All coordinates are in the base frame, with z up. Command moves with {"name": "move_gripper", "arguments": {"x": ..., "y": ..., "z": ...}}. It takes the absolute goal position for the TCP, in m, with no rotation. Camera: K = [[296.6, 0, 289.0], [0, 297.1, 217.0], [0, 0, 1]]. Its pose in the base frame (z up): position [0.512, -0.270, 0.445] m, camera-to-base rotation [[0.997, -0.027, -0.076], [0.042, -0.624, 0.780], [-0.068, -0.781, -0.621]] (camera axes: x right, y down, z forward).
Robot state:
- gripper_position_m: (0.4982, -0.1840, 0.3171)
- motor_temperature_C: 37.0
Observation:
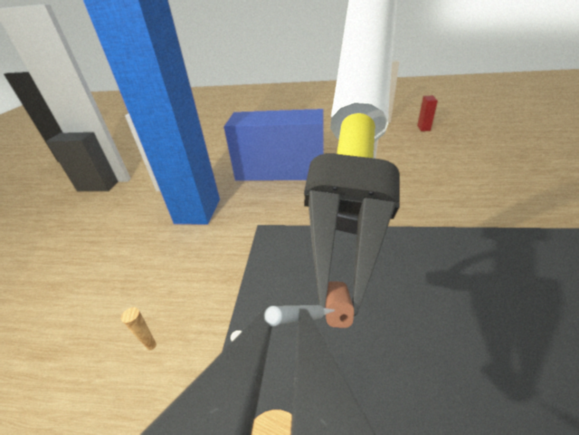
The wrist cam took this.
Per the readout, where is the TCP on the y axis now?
-0.1840 m
